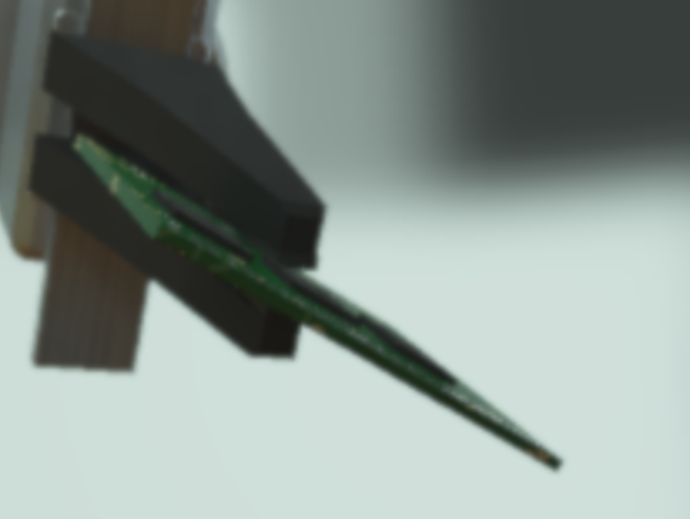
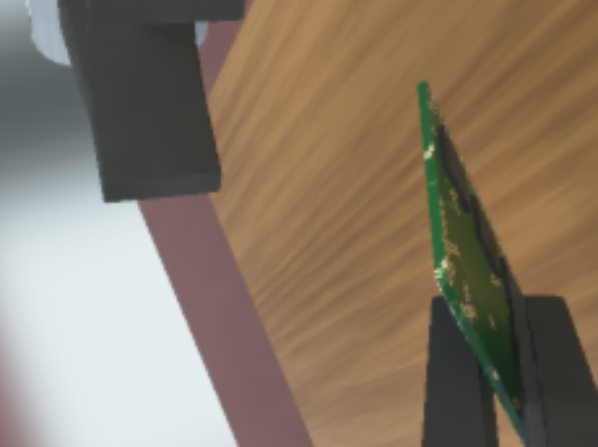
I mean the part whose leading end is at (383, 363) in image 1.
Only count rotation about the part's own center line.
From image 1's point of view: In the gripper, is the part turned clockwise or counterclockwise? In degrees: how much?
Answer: Clockwise, 23 deg

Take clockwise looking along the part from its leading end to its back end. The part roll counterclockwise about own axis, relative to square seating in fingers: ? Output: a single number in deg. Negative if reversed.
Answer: -23

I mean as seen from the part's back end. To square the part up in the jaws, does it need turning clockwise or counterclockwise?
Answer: Clockwise

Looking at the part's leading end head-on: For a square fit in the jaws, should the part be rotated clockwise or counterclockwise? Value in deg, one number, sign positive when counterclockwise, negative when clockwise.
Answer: 23
